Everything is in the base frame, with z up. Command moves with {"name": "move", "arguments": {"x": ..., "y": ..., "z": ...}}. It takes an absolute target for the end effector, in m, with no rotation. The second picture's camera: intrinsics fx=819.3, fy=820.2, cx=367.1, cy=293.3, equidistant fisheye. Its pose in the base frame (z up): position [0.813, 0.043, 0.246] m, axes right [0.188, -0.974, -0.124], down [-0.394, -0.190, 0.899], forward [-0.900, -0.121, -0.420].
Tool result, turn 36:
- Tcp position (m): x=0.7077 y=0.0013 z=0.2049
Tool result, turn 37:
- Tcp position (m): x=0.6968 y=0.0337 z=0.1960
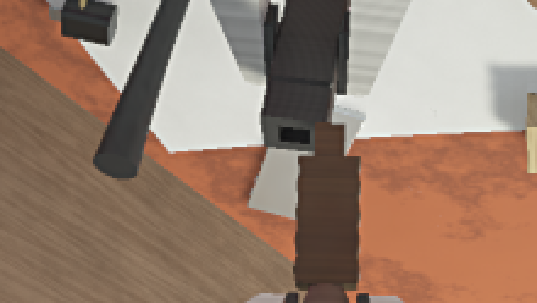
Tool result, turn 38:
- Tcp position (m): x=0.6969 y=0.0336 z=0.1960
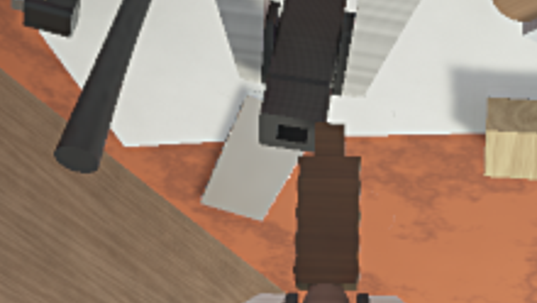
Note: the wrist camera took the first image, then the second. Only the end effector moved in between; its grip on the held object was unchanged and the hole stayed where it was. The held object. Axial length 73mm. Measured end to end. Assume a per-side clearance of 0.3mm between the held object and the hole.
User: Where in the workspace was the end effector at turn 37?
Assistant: x=0.6968 y=0.0337 z=0.1960
